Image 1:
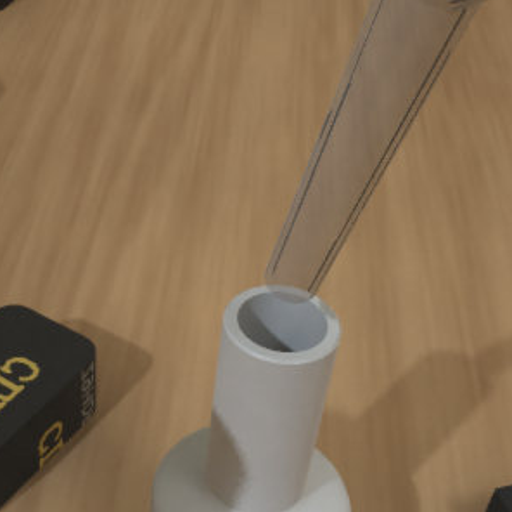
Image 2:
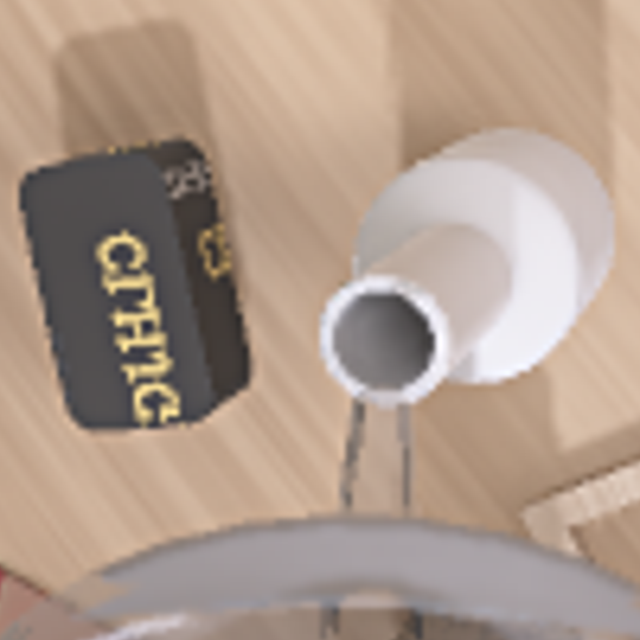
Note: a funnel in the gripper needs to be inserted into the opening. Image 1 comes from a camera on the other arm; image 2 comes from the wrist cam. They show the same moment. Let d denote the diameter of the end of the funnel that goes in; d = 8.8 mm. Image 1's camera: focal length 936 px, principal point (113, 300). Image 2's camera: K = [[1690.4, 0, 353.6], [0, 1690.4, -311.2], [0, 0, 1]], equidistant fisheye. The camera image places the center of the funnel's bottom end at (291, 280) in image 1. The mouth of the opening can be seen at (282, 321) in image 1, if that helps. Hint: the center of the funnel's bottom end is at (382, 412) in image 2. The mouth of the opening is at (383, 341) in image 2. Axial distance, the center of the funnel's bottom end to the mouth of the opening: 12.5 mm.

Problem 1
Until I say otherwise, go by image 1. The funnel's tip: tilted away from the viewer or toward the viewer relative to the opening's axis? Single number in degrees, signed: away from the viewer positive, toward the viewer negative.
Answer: +15
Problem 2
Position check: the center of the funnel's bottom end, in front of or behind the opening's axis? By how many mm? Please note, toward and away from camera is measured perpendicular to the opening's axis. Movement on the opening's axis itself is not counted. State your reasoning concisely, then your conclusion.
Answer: Image 1: tip at (291, 280), opening at (282, 321)
Image 2: tip at (382, 412), opening at (383, 341)
Let g be the gap along the axis, d the offset away from image 1's camera, and s the offset to the right in image 1
s ≈ 0.2 mm
In image 1 it looks 5.3 mm out along the axis: 0.76 g + 0.65 d = 5.3
In image 2 it looks 6.2 mm across the axis (down is positive): -0.99 d + 0.15 s = 6.2
Solving: g = 12.3 mm, d = -6.2 mm
=> in front, 6.2 mm
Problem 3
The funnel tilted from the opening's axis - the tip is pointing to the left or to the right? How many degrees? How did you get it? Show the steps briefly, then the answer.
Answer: Tip at (291, 280)
30 mm back along its center line: (370, 114)
If it were straight, that would be at (330, 63)
The difference has a component of 47.1 px to the right
At about 9.81 px/mm, that's 47.1 / 9.81 = 4.8 mm
Its back end leans asin(4.8 / 30) = 9° that way, so its tip points to the left
=> left, 9°
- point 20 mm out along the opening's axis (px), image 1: (303, 204)
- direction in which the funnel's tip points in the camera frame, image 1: [-0.11, 0.54, 0.84]
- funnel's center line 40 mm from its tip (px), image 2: (374, 585)
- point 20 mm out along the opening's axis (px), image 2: (329, 385)
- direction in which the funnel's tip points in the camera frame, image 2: [0.03, 0.00, 1.00]
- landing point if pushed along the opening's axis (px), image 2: (412, 383)
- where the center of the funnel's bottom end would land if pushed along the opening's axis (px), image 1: (278, 350)
